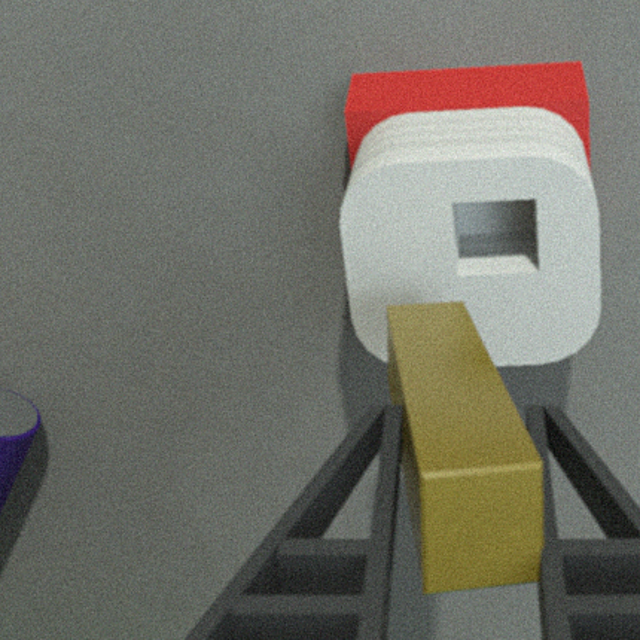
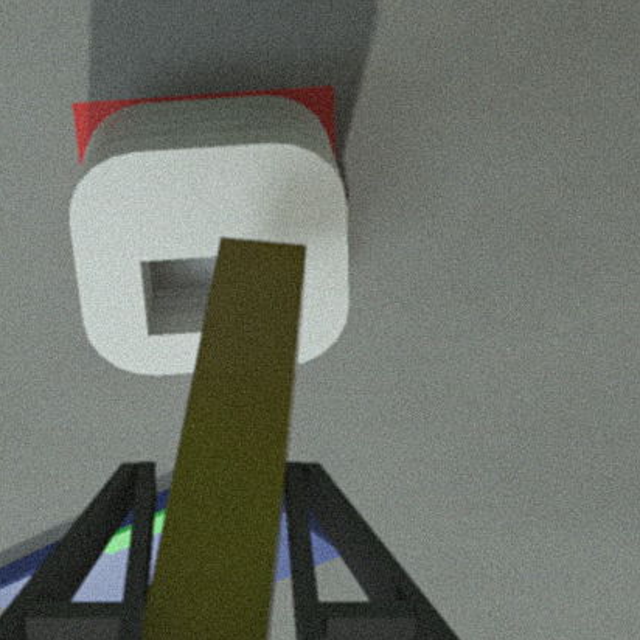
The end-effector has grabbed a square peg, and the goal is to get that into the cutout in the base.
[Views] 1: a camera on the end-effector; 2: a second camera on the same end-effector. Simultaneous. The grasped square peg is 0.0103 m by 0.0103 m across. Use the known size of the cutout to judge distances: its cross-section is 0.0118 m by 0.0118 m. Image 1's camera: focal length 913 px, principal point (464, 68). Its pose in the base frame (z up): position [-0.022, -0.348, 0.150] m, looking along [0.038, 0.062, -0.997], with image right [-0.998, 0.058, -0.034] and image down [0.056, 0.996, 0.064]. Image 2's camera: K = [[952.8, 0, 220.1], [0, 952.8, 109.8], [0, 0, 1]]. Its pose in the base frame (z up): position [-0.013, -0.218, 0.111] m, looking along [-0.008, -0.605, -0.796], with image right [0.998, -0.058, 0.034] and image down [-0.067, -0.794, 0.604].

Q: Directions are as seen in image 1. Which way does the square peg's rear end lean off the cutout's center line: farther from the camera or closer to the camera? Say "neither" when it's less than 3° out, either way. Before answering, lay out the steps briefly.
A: If it were straight, the square peg would be seen about 37° from end-on
It's seen about 20° from end-on
Its rear end leans 37 - 20 = 17° closer to the camera, so its tip points farther from the camera
Final answer: closer
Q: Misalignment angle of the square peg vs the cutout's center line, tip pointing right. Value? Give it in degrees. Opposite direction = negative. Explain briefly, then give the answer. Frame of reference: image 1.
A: Tip at (425, 340)
30 mm back along its center line: (455, 438)
If it were straight, that would be at (409, 519)
The difference has a component of 44.2 px right
At about 9.74 px/mm, that's 44.2 / 9.74 = 4.5 mm
Its rear end leans asin(4.5 / 30) = 9° that way, so its tip points left
Final answer: -9
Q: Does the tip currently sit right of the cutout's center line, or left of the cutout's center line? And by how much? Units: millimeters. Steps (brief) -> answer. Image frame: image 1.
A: Tip at (425, 340), cutout at (496, 238)
Gap along the axis ≈ 9.8 mm
Pushed straight in, it lands at (429, 298)
Its miss has a component of 65.0 px left
Scale that way ≈ 7.02 px/mm
Offset = 65.0 / 7.02 = 9.3 mm
Final answer: 9.3 mm left
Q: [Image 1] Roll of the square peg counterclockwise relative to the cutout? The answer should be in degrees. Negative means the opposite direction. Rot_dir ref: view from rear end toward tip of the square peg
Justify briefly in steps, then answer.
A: Across its tip, its midline runs from (387, 343) to (463, 337)
Matched to the cutout, that would run from (387, 345) to (463, 335)
So it's rolled about 4° clockwise
Final answer: -4
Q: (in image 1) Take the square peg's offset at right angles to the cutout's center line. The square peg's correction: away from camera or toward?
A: Toward the camera.
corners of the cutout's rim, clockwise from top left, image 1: (451, 202), (536, 198), (539, 272), (457, 276)
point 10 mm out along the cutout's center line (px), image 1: (497, 277)
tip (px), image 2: (263, 268)
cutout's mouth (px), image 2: (187, 296)
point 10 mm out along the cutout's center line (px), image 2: (185, 339)
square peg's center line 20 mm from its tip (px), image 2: (242, 409)
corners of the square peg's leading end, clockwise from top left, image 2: (220, 234), (307, 242), (304, 300), (222, 292)
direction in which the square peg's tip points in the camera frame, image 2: [0.14, -0.62, 0.77]
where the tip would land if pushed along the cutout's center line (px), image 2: (259, 229)
